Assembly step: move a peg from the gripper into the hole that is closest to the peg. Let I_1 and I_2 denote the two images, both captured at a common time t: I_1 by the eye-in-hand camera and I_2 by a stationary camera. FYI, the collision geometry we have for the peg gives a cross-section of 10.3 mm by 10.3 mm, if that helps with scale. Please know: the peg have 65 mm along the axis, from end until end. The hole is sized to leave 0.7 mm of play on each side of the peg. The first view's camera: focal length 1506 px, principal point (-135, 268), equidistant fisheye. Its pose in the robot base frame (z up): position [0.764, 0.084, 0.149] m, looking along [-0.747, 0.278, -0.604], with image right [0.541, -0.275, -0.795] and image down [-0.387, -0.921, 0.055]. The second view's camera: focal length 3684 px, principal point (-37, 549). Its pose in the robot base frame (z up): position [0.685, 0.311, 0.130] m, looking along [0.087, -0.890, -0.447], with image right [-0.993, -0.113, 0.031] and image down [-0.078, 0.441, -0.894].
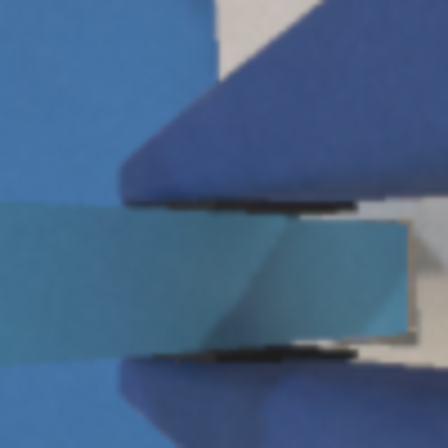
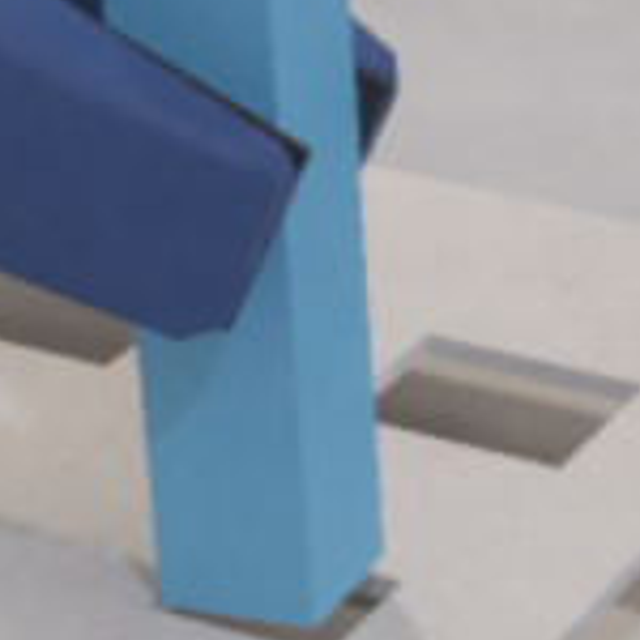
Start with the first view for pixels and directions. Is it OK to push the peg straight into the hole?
Not yet. Swing the peg's tail end 2 deg down in the image and 8 deg farther from the camera, pivoting on its tip. Then push it straight in.
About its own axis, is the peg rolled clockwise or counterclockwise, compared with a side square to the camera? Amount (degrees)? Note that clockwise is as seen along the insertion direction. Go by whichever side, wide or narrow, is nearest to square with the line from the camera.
1 deg clockwise
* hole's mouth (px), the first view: (364, 282)
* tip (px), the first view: (359, 278)
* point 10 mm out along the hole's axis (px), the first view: (304, 289)
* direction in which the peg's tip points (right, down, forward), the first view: [0.71, 0.00, 0.70]
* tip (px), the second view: (273, 579)
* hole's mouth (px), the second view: (276, 593)
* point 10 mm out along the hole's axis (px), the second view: (288, 445)
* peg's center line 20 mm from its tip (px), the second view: (249, 276)
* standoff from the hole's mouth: 0.0011 m
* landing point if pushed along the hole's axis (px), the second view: (271, 595)
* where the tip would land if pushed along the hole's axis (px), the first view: (365, 277)
